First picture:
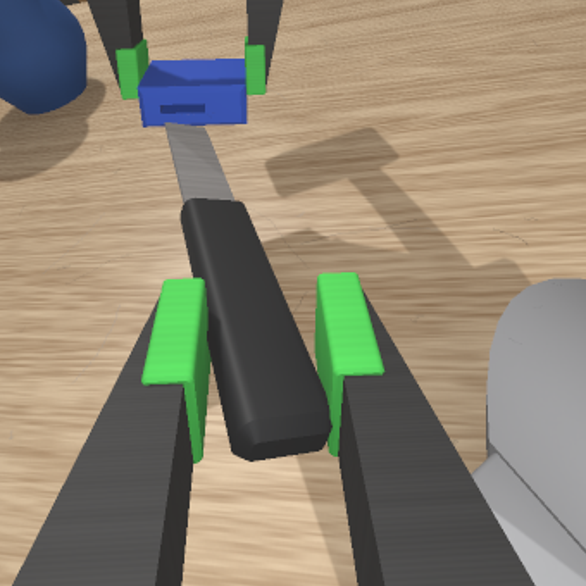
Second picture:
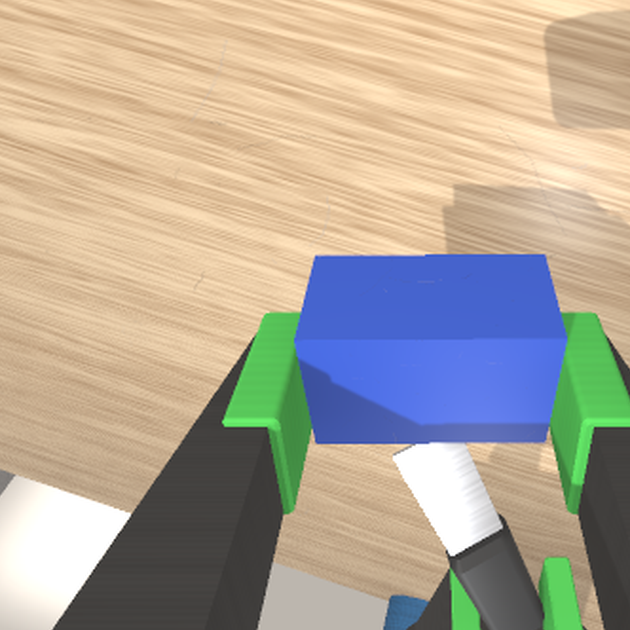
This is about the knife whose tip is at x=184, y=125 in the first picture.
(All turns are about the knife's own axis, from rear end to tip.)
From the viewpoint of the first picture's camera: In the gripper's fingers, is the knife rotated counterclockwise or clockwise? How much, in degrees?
clockwise, 18.3°
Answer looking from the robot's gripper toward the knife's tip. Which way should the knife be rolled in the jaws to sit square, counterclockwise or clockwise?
counterclockwise
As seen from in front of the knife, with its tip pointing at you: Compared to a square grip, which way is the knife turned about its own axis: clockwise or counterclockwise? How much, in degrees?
counterclockwise, 18.3°
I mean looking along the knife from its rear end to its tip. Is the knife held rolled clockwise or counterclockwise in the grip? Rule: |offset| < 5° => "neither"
clockwise
